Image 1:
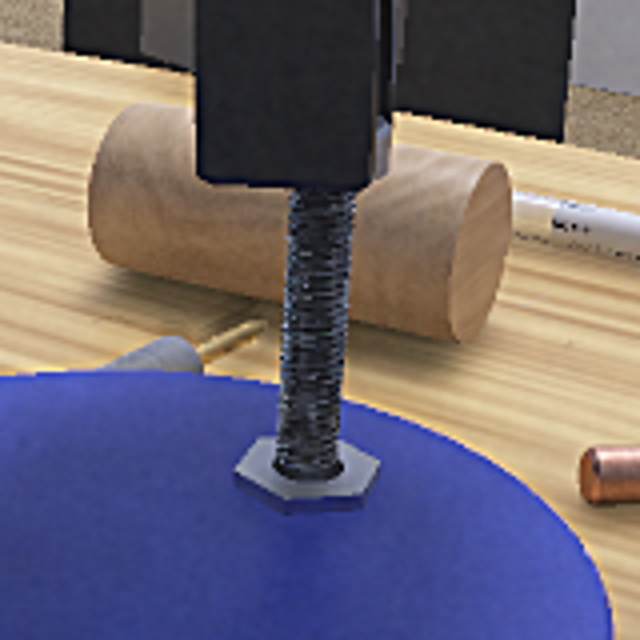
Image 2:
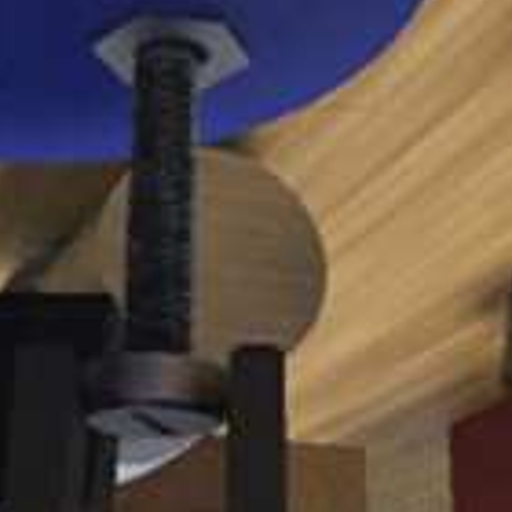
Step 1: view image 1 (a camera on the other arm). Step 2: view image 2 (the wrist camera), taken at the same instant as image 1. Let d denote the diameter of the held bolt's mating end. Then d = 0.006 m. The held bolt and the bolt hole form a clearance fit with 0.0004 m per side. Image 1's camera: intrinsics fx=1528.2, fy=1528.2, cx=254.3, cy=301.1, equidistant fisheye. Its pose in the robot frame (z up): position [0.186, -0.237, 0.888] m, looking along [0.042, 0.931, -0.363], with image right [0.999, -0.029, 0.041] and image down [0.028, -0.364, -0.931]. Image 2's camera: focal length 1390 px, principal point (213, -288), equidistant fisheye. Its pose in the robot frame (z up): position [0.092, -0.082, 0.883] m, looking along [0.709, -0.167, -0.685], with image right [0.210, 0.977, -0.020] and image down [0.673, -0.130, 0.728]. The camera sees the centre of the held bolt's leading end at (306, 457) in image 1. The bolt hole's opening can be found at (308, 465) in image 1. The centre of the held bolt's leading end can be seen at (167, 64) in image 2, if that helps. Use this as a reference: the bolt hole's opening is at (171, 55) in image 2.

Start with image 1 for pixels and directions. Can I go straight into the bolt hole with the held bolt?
Yes. It's lined up and straight, so guide it straight in.
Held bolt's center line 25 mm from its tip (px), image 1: (322, 202)
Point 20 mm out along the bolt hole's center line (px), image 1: (320, 266)
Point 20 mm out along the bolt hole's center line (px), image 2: (163, 265)
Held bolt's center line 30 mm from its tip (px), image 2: (154, 393)
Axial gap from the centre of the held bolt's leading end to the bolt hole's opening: 0.1 cm
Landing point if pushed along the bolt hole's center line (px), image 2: (167, 54)
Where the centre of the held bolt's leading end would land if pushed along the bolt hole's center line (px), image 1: (306, 467)
